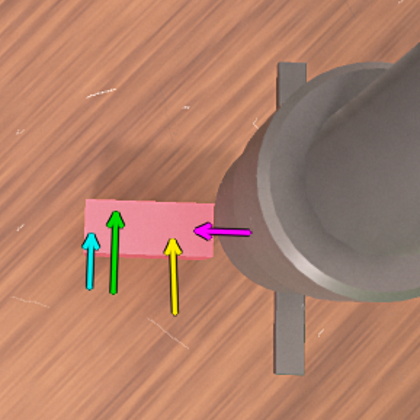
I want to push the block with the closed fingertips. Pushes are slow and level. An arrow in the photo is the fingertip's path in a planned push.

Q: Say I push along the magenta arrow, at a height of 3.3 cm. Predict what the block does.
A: It slides along with almost no turn.
